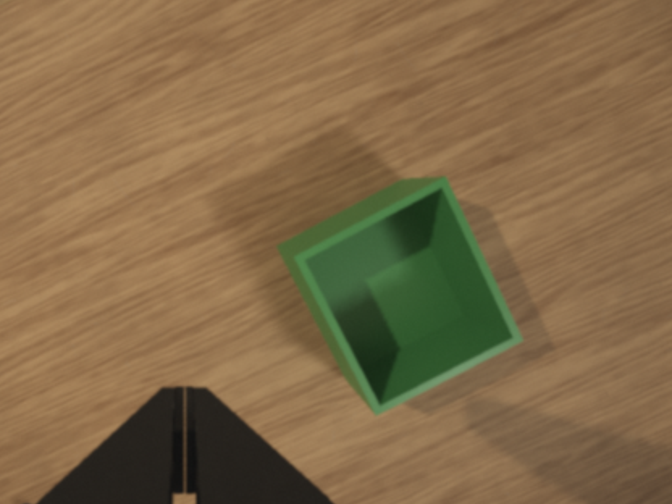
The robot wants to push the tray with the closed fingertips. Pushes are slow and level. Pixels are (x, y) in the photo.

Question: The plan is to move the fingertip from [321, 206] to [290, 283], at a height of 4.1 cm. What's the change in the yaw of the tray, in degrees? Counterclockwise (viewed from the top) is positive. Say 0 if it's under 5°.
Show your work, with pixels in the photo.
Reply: In the photo, it goes mostly down.
The center of mass is at [386, 287]. Projected to the push's height, it's at [403, 296].
The push's line passes left of the center of mass.
Pushing down, left of the center of mass, turns it counterclockwise.
Answer: 22
